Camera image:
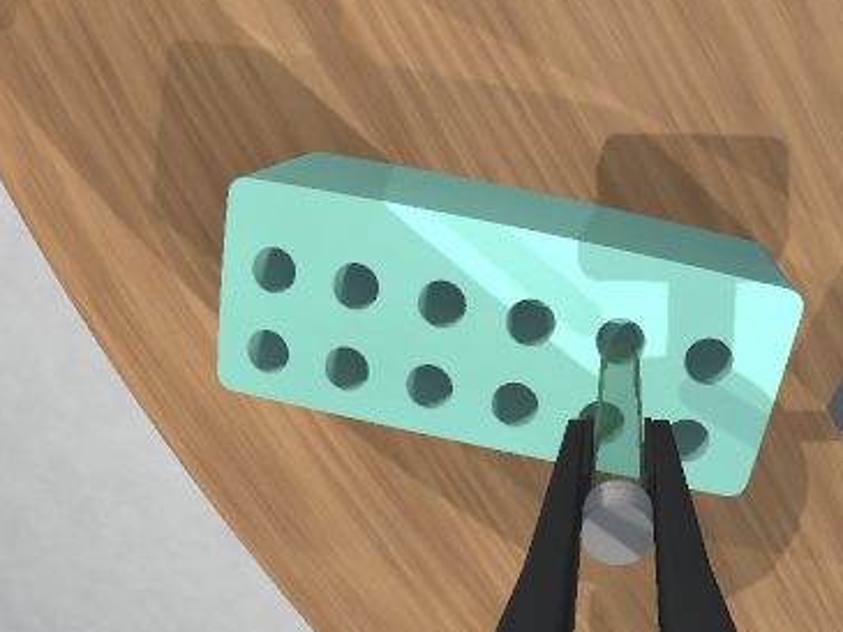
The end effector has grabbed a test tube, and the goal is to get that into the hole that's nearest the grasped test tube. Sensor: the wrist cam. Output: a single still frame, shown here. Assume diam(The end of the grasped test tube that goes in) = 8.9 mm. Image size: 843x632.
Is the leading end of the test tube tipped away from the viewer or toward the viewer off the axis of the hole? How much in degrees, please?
0°
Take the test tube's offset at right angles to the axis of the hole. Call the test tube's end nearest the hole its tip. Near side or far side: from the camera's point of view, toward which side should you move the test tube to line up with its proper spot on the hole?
Near side
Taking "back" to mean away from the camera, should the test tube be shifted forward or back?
forward
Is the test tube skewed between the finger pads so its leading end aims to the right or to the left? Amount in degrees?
0°
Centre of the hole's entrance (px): (620,342)
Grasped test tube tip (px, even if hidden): (619,361)
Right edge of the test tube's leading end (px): (637,361)
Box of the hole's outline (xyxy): [596, 319, 645, 365]
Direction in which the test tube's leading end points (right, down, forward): [0.01, -0.39, 0.92]
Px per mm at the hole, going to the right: 4.2
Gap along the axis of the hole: 9 mm
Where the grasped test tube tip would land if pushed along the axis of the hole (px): (620,347)
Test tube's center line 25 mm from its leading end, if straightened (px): (619,404)
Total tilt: 0°
